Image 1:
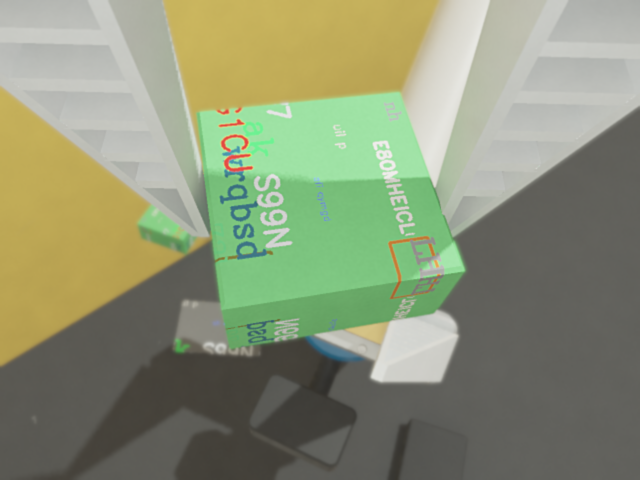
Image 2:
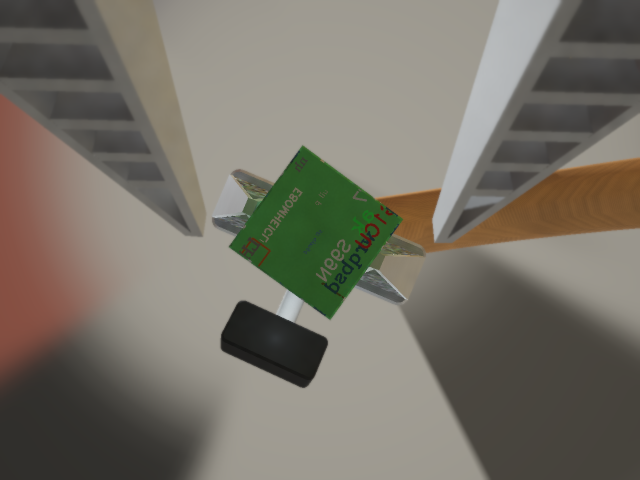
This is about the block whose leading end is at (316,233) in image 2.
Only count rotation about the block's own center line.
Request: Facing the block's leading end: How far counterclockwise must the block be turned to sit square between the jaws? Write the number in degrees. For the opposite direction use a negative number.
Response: 12.9
